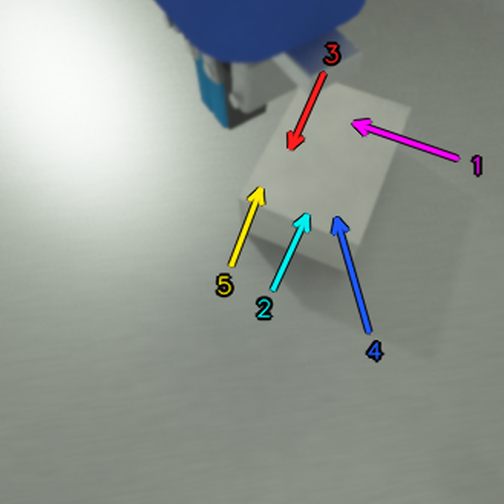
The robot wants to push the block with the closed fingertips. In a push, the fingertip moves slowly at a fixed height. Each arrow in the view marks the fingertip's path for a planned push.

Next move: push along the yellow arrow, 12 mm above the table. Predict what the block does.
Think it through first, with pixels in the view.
The push goes from (231, 265) to (260, 189).
In the view, it goes mostly up.
The center of mass is at (326, 168). Projected to the push's height, it's at (324, 174).
The push's line passes left of the center of mass.
Pushing up, left of the center of mass, turns it clockwise.
Answer: It slides, and turns clockwise by about 25° (seen from above).
